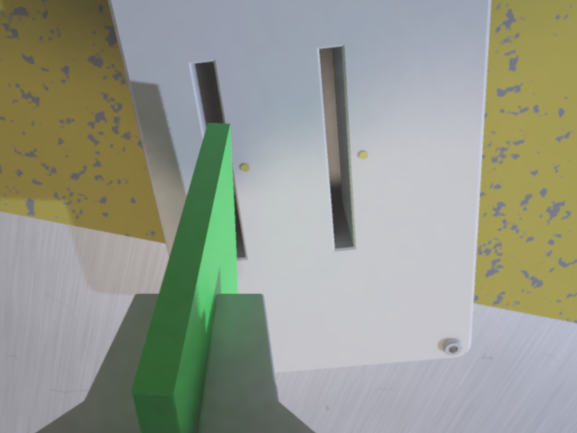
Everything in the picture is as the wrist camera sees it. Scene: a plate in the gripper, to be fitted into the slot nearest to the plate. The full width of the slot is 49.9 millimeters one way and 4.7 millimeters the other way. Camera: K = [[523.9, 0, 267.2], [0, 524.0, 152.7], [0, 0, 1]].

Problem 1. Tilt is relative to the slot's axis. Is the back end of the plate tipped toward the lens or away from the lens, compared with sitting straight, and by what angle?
Away from the lens, 8°
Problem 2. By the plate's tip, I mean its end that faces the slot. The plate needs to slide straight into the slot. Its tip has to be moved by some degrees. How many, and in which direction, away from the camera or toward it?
8 degrees, away from the camera.
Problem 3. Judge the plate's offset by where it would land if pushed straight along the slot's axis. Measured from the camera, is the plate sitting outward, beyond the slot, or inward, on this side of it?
Outward
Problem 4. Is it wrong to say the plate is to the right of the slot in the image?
No
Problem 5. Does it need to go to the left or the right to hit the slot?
left
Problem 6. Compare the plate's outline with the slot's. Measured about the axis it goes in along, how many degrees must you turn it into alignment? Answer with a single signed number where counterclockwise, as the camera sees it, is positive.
+7 degrees
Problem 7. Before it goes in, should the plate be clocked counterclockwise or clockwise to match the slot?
counterclockwise
